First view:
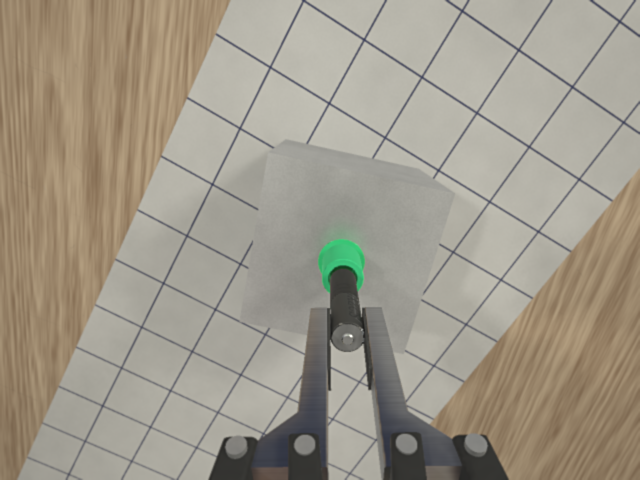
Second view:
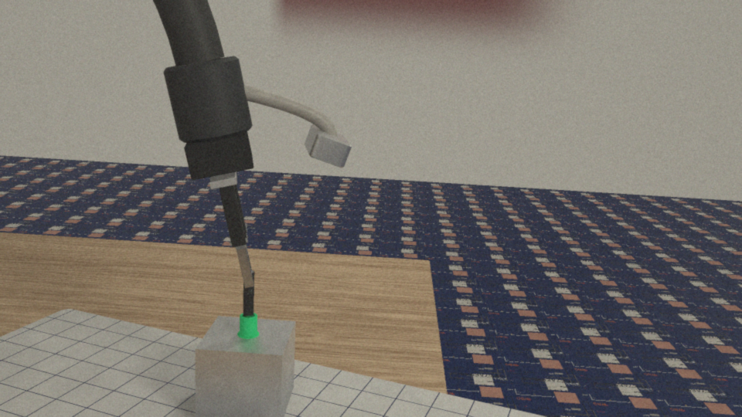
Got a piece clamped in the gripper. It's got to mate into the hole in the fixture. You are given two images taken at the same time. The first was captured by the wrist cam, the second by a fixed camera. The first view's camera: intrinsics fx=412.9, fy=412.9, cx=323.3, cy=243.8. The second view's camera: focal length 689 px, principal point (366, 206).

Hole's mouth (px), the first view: (342, 278)
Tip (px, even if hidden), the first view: (342, 280)
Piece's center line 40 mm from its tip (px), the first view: (347, 331)
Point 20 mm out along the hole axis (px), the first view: (344, 300)
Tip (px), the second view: (248, 314)
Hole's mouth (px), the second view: (248, 315)
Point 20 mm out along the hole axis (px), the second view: (248, 296)
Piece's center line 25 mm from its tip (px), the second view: (248, 290)
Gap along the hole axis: 1 mm
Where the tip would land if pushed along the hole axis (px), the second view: (248, 315)
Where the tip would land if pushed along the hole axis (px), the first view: (342, 279)
